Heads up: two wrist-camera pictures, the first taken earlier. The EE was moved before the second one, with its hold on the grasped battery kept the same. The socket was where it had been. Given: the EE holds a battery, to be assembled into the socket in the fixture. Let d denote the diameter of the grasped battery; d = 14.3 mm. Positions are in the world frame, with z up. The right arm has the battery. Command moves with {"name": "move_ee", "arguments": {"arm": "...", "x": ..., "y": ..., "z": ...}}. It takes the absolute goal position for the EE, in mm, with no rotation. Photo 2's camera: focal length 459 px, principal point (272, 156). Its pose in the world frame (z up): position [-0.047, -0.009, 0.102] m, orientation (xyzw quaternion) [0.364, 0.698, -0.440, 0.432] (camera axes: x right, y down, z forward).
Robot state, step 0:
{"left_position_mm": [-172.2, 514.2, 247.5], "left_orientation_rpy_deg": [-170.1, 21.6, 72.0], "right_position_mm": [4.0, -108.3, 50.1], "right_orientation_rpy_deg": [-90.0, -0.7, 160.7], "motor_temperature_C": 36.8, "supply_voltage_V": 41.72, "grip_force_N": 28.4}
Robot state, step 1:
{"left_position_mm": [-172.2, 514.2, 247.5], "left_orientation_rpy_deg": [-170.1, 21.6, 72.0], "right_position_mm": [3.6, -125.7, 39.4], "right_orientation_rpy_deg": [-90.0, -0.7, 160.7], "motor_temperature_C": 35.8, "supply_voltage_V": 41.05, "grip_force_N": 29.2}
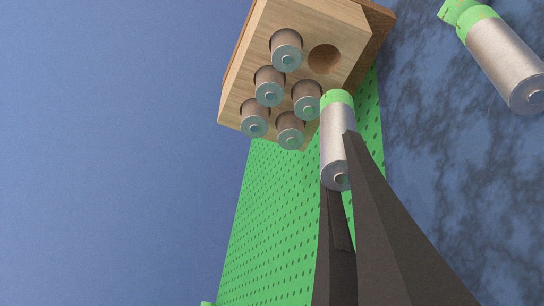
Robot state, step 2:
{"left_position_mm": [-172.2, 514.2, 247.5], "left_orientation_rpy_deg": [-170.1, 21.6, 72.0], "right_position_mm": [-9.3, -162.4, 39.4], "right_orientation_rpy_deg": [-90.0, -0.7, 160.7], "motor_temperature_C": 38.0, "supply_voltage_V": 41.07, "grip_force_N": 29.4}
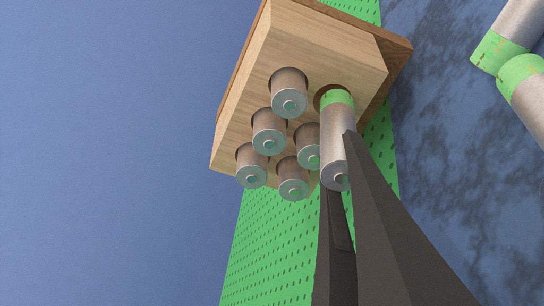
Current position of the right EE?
[-9.3, -162.4, 39.4]
